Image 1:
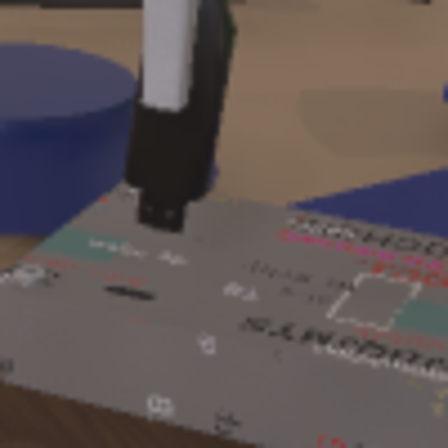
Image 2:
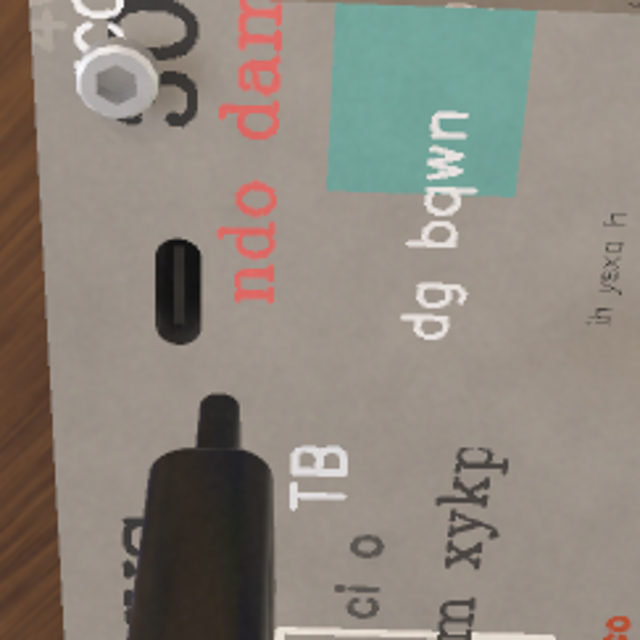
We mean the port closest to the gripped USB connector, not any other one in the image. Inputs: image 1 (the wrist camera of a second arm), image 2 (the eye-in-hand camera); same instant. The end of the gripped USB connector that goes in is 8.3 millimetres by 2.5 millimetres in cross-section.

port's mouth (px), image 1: x=130, y=292
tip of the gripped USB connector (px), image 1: x=158, y=227
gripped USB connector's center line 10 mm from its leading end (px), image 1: x=167, y=171
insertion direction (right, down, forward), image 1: [-0.03, 0.89, 0.45]
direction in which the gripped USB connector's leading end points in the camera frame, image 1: [-0.10, 0.88, 0.47]
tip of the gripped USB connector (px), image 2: x=221, y=438
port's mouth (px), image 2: x=178, y=292
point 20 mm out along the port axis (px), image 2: x=147, y=502
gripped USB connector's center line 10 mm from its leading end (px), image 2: x=211, y=568
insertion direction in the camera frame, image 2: [0.00, -0.45, 0.89]
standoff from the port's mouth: 11.3 mm
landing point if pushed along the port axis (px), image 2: x=231, y=328
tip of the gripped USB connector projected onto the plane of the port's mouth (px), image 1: x=153, y=288
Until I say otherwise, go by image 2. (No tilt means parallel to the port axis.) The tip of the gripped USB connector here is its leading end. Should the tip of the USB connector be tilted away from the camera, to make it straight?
Yes
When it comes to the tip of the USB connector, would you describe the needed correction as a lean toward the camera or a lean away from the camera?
Away
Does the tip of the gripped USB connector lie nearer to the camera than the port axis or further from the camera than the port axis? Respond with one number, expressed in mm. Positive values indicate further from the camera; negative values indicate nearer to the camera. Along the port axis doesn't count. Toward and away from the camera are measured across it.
+2.5
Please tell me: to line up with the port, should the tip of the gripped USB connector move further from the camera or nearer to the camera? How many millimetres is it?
2.5 mm nearer
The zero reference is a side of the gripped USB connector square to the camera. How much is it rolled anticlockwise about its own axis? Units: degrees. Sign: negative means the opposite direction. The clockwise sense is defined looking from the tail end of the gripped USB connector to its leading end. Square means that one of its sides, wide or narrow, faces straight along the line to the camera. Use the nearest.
+5
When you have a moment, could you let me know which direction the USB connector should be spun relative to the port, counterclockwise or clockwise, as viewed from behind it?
Clockwise
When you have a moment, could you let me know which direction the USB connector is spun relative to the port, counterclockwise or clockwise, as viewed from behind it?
Counterclockwise
